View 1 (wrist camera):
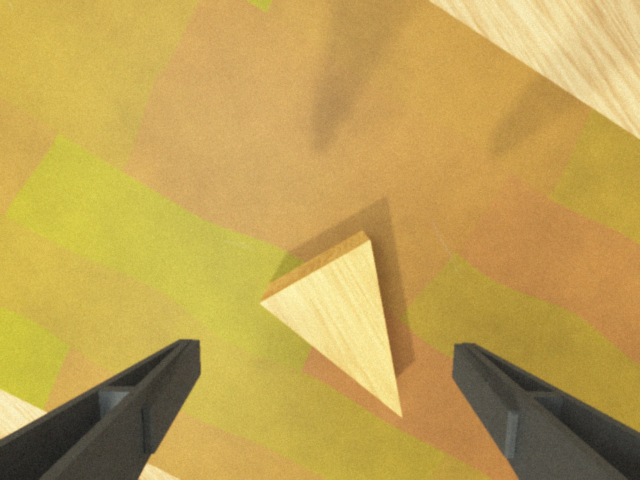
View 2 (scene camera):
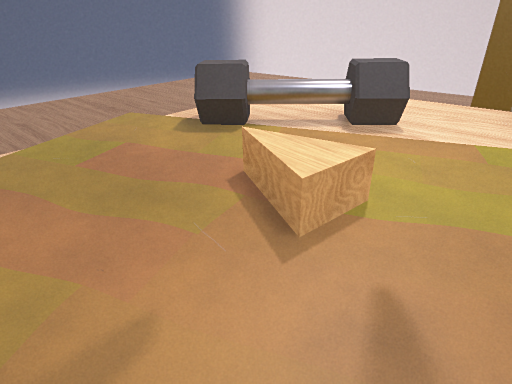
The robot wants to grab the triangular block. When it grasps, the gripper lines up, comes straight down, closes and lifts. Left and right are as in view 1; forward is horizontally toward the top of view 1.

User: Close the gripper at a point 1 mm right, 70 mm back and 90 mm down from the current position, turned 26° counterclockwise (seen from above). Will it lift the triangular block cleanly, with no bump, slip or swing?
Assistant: No.
